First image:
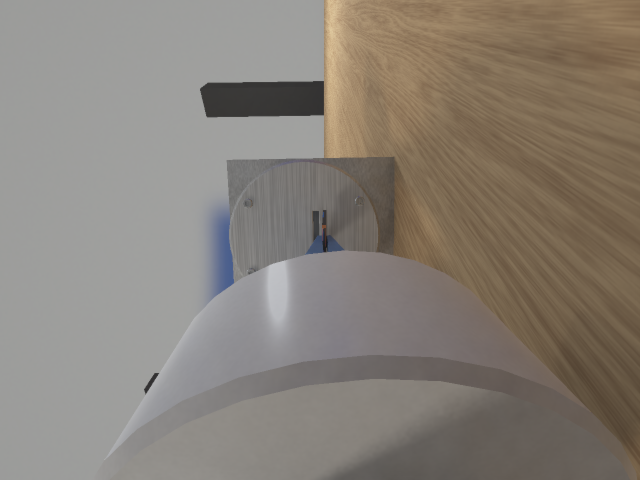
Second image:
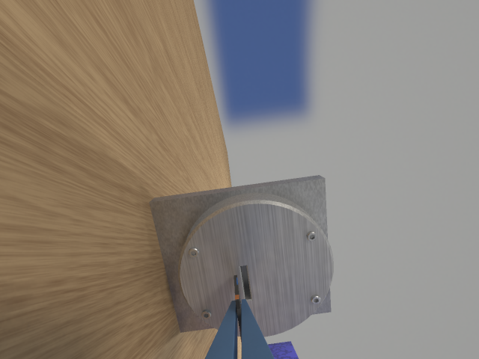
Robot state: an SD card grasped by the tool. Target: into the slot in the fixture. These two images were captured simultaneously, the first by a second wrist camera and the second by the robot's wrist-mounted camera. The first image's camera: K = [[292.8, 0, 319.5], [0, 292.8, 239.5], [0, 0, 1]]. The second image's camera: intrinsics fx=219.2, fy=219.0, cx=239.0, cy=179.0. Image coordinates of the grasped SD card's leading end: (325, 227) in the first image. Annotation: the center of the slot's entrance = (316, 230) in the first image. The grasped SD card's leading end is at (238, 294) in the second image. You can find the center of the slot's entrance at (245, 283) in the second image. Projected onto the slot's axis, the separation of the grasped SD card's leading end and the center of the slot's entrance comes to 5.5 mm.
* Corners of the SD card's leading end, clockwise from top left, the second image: (233, 275), (237, 274), (242, 312), (239, 313)
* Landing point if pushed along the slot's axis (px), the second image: (237, 288)
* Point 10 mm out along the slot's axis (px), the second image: (246, 294)
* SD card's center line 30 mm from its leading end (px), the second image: (240, 321)
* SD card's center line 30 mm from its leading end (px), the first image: (324, 246)
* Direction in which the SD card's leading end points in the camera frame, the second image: [-0.05, 0.07, 1.00]

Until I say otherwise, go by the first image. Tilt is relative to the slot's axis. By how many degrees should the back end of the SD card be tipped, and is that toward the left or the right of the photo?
3°, toward the right.

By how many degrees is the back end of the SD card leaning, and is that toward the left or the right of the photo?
3°, toward the left.
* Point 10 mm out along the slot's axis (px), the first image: (316, 231)

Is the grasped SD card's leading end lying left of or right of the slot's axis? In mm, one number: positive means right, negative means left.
5.6
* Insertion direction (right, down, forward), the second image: [-0.03, -0.22, 0.97]

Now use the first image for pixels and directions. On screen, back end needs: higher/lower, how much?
Higher, 17°
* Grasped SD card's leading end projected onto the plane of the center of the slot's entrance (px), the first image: (324, 226)

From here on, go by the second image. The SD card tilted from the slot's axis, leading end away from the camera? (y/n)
Yes

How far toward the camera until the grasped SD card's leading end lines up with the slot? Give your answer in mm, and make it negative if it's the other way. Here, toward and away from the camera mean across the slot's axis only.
2.9
